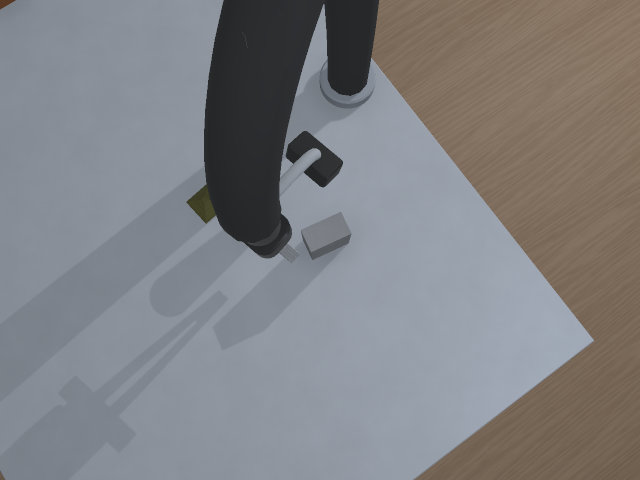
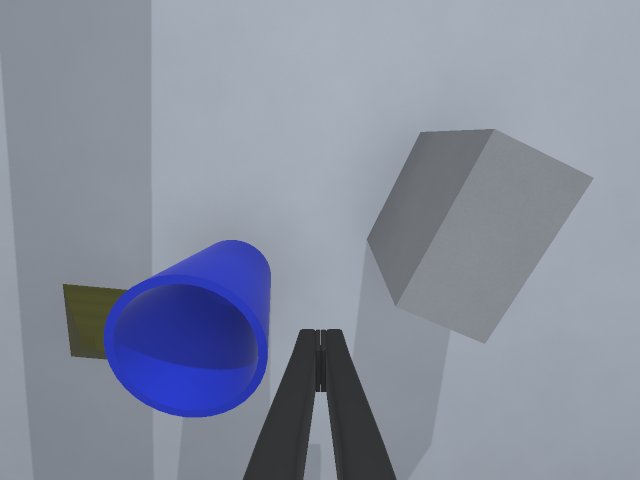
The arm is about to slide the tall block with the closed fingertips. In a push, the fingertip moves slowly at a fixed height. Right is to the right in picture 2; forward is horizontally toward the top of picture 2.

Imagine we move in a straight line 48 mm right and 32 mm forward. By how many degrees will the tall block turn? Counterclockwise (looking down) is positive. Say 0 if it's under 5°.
22

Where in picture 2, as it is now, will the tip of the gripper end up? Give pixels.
(435, 283)

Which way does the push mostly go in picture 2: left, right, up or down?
right
